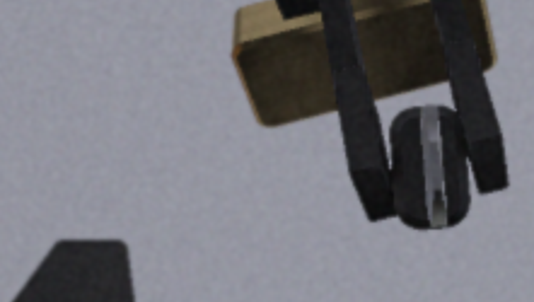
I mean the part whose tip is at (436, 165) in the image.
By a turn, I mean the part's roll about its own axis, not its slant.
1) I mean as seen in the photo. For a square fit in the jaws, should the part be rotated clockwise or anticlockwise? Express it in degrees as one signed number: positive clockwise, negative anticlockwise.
-9
